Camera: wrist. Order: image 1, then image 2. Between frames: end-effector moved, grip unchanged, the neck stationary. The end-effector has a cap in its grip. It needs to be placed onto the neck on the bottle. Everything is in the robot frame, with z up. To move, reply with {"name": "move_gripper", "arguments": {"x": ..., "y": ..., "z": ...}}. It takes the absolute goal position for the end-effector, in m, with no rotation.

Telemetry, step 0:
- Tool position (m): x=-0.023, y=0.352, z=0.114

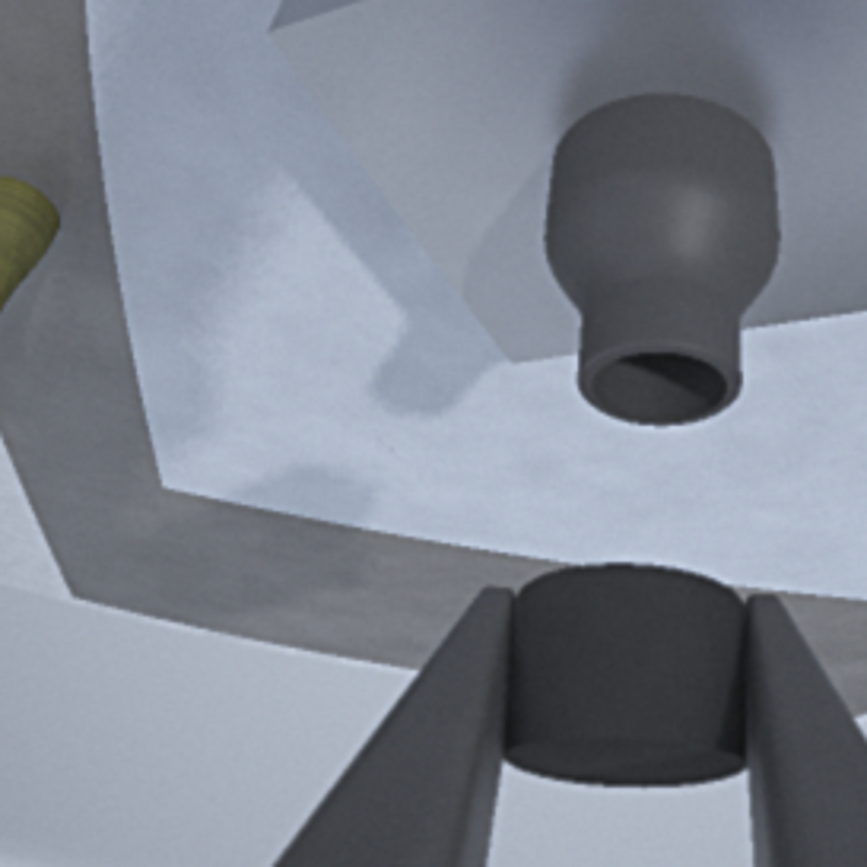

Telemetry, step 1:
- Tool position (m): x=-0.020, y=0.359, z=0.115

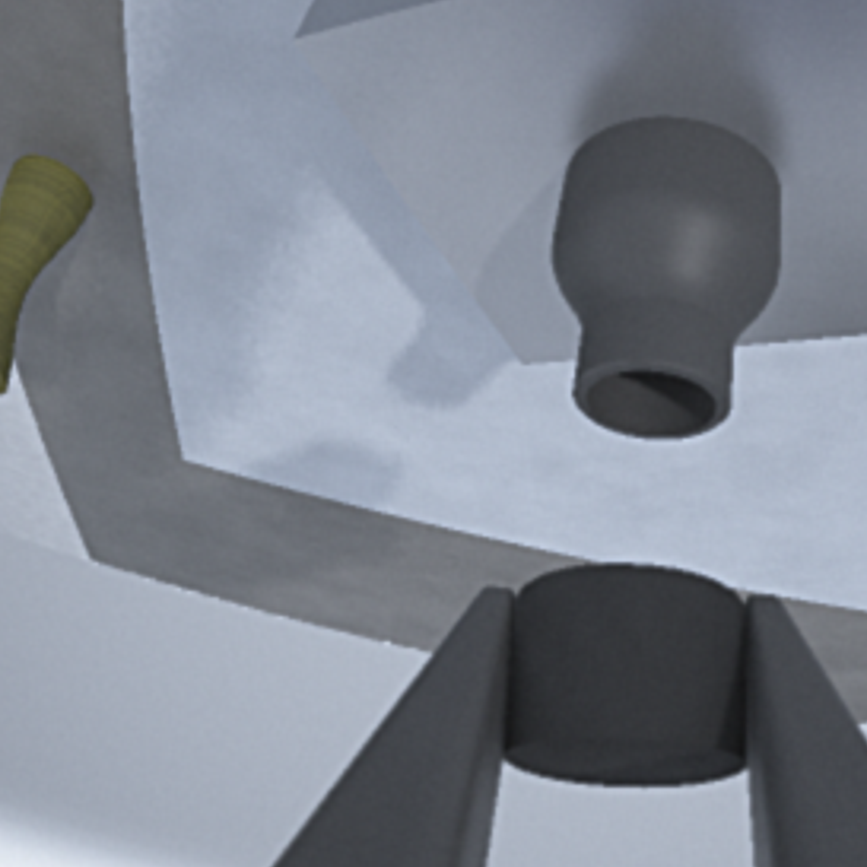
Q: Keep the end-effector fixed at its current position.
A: {"name": "move_gripper", "arguments": {"x": -0.020, "y": 0.359, "z": 0.115}}
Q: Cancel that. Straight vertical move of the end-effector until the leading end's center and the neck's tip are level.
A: {"name": "move_gripper", "arguments": {"x": -0.020, "y": 0.359, "z": 0.075}}
